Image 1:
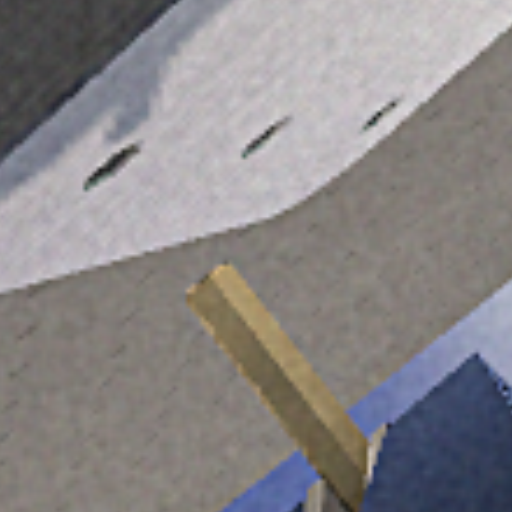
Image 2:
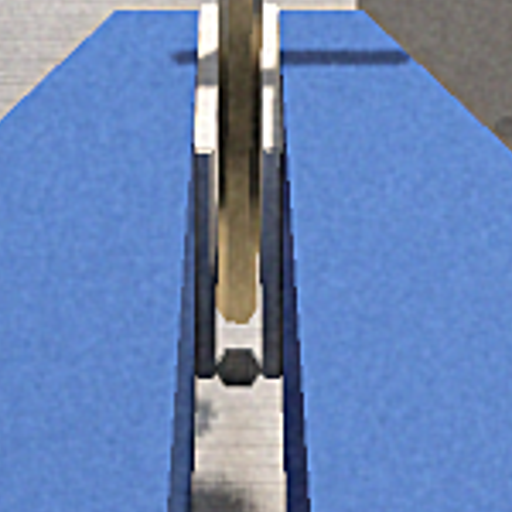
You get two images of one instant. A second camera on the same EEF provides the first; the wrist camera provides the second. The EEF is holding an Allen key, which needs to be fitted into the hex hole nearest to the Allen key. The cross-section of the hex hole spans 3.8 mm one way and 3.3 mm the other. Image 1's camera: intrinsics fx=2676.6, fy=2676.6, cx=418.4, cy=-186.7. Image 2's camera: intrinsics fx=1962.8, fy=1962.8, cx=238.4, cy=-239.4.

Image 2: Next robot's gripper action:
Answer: It's lined up and straight, so guide it straight in.
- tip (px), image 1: (205, 279)
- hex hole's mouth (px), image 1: (114, 164)
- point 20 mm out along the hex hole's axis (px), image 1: (359, 479)
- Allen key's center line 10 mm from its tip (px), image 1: (328, 438)
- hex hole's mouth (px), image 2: (238, 367)
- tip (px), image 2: (237, 310)
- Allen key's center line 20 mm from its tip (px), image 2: (238, 138)
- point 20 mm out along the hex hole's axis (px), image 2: (238, 207)
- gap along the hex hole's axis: 7.5 mm
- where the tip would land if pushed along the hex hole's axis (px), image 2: (237, 366)
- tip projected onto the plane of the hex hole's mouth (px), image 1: (115, 163)

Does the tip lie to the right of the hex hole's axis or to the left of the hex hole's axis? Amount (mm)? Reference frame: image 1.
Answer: right, 0.1 mm

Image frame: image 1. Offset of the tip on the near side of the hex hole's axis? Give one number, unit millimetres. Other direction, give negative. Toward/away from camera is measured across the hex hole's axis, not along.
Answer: 0.0
